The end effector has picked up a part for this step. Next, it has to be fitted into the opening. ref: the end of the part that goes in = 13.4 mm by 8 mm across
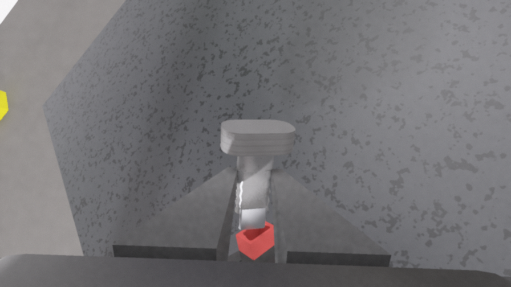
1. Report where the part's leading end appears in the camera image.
(250, 224)
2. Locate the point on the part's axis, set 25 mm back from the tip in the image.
(254, 180)
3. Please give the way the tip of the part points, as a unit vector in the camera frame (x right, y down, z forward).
[-0.07, 0.93, 0.35]
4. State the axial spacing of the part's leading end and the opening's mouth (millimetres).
5.1
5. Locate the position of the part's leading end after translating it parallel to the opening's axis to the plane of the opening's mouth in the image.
(252, 232)
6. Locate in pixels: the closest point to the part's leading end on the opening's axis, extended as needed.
(254, 222)
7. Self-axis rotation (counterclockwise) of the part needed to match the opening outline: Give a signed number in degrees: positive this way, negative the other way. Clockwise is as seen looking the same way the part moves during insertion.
27
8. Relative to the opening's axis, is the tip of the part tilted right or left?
Left
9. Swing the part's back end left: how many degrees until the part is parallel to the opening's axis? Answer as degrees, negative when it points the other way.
13
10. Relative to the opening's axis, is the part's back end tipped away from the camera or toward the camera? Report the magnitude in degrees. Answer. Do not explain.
4° toward
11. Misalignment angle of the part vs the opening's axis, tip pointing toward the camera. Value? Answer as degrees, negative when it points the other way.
-4
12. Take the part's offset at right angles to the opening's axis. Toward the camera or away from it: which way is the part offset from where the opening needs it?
Toward
